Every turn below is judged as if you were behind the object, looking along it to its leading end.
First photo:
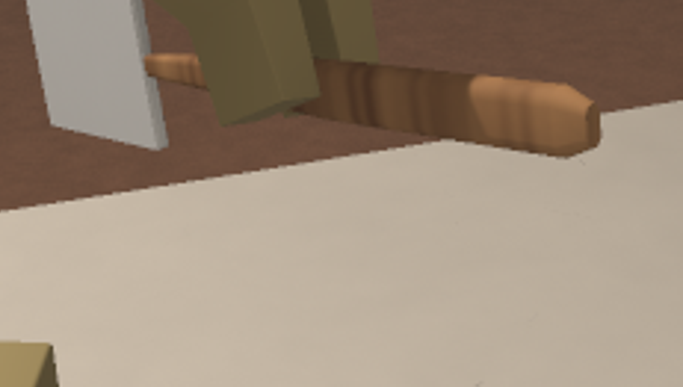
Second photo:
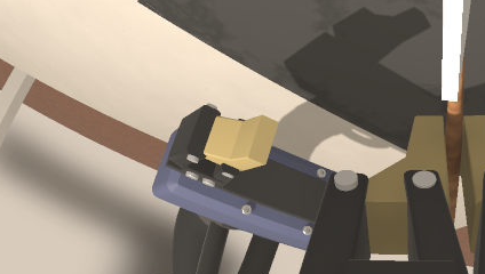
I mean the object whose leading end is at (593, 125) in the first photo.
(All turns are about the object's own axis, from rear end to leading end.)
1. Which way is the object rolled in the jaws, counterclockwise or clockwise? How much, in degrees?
clockwise, 10°
